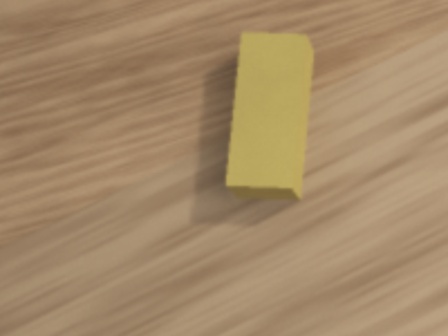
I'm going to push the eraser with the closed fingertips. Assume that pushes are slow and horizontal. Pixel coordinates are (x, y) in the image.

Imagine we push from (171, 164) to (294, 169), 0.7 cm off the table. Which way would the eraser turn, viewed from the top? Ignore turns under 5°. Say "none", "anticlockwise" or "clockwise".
anticlockwise
